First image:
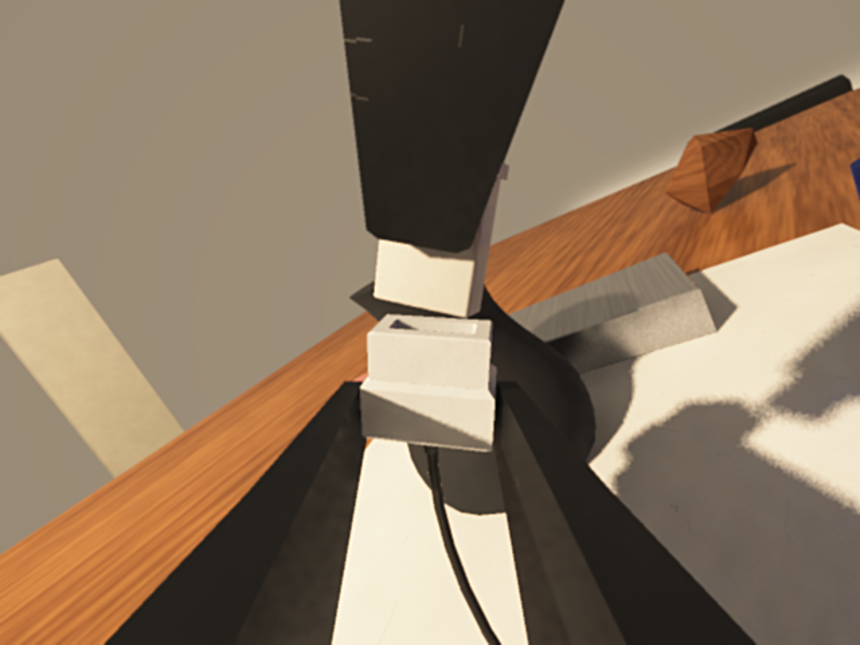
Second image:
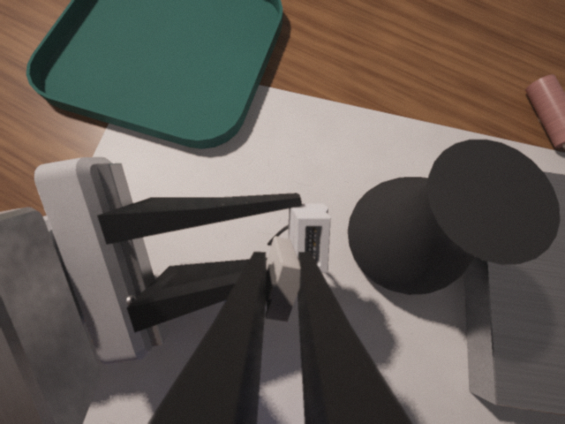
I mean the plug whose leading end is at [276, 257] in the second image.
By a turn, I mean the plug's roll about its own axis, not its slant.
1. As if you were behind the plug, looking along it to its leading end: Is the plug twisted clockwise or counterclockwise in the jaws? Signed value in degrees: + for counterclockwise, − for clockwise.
-16
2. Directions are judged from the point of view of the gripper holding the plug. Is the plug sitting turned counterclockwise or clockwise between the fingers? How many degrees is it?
16 degrees clockwise
